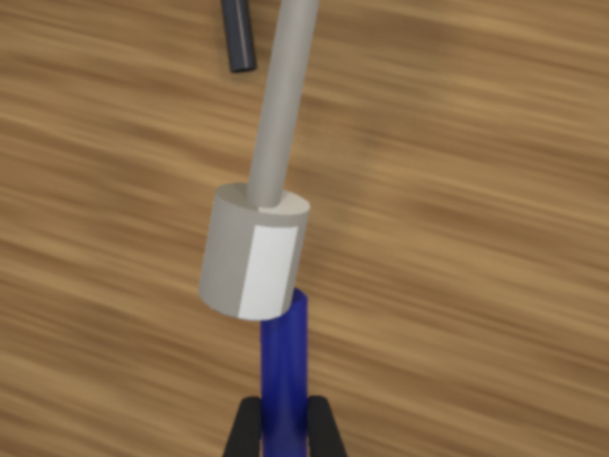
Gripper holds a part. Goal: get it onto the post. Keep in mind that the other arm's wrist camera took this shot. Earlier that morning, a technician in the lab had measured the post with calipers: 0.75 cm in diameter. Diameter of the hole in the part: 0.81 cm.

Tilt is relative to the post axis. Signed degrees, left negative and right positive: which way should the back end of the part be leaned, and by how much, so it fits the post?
-11.0°
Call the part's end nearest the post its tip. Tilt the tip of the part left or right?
Right
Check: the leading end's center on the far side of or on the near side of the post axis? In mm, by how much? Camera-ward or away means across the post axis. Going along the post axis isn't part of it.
near side, 5.0 mm
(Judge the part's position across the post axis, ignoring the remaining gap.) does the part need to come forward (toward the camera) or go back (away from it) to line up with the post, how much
back, 5.0 mm
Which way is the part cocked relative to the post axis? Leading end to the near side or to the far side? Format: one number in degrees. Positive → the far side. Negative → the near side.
-1.3
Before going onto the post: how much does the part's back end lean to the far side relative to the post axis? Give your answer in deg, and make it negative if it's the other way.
1.3
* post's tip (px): (283, 294)
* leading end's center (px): (244, 296)
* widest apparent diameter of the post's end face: 39 px
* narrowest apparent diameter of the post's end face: 19 px
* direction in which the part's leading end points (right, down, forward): [-0.19, 0.97, 0.13]
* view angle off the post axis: 62.6°
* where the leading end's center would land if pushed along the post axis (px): (244, 312)
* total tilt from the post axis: 11.1°
